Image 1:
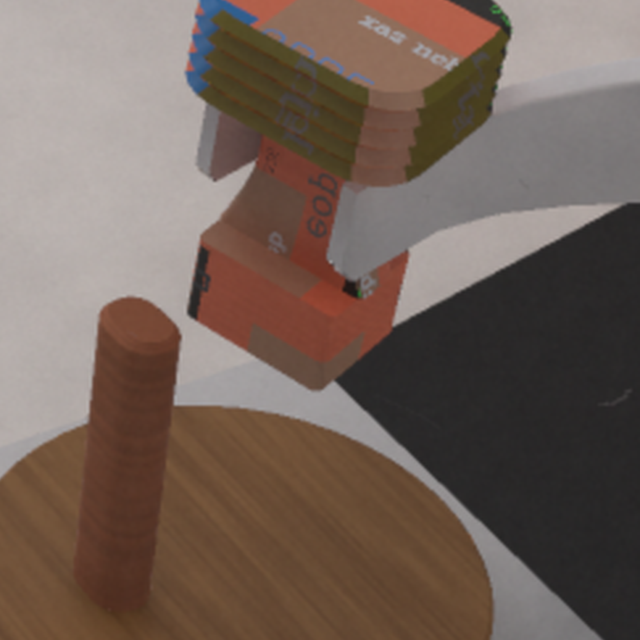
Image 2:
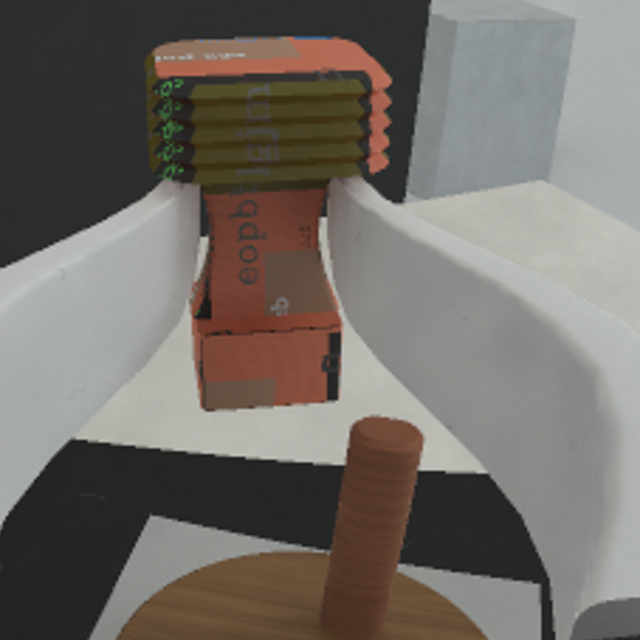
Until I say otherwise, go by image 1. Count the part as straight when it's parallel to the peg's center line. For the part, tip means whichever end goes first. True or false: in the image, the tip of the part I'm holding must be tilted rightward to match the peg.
True
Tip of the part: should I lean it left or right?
Right.
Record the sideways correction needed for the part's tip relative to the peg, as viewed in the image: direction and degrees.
Right, 3°
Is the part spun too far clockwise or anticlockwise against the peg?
anticlockwise
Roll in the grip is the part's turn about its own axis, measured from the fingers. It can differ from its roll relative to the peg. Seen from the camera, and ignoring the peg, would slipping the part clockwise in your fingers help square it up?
Yes
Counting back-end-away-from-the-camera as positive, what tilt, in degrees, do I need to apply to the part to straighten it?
4 degrees
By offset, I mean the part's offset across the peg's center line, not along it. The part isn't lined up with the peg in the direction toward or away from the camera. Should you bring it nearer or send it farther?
Farther
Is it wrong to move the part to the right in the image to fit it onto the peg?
Yes
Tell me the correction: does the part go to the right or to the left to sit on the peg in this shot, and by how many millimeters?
To the left, 19.6 millimeters
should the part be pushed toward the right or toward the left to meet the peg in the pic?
toward the left
